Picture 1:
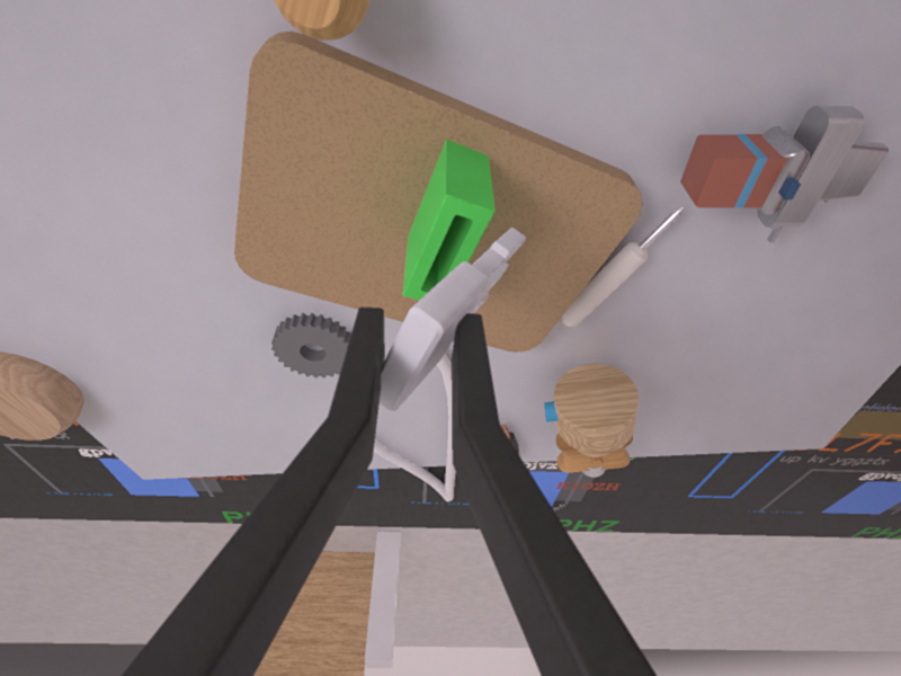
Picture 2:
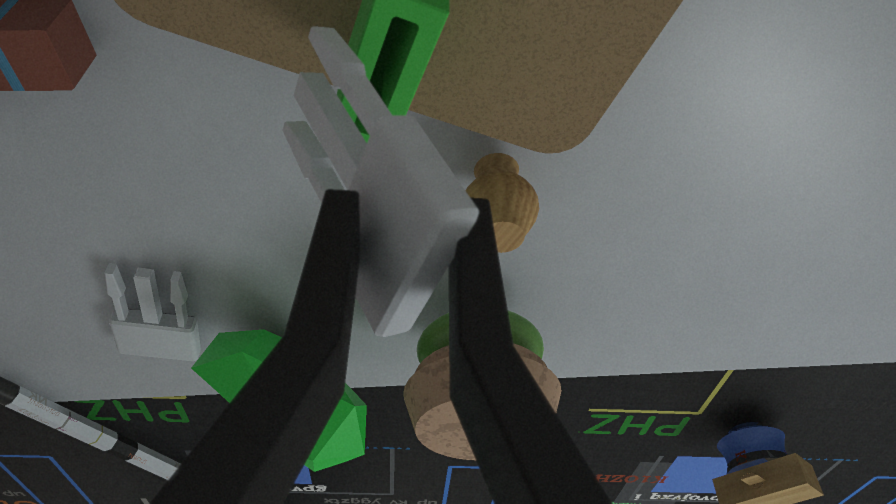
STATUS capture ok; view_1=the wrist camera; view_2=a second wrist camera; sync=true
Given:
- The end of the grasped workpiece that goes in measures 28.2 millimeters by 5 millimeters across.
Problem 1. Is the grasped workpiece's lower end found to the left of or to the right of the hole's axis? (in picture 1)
right
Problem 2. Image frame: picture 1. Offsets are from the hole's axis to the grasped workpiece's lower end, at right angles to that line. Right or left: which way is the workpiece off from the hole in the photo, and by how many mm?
Right, 15.0 mm
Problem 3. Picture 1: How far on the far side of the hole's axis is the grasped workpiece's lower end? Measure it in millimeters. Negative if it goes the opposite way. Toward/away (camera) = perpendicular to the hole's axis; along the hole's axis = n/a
2.4
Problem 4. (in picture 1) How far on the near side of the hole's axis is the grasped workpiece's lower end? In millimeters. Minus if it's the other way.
-2.4
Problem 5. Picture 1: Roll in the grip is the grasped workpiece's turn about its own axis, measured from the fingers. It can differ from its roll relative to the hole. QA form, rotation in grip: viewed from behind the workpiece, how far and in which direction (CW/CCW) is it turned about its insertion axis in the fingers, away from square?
20° CW
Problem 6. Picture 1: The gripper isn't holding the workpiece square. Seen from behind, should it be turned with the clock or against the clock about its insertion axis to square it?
It should be turned against the clock.
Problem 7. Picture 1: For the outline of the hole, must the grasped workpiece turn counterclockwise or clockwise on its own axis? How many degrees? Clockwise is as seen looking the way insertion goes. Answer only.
1° counterclockwise
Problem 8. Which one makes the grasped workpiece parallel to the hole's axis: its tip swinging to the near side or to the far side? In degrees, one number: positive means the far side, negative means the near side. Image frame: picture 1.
-12
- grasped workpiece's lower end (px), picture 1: (497, 266)
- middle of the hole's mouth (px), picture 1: (445, 257)
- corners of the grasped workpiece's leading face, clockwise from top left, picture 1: (511, 226), (526, 237), (485, 300), (472, 291)
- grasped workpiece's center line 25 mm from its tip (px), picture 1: (458, 306)
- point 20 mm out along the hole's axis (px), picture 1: (445, 304)
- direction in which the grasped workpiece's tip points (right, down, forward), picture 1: [0.47, -0.54, 0.70]
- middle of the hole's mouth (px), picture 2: (383, 81)
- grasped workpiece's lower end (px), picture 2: (307, 82)
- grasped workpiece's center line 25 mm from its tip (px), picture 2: (358, 168)
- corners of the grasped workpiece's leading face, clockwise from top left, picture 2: (311, 26), (335, 28), (303, 131), (281, 131)
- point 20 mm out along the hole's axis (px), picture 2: (377, 142)
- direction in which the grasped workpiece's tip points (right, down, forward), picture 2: [-0.47, -0.75, 0.47]
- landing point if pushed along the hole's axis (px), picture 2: (309, 76)
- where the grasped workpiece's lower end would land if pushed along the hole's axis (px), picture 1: (497, 261)
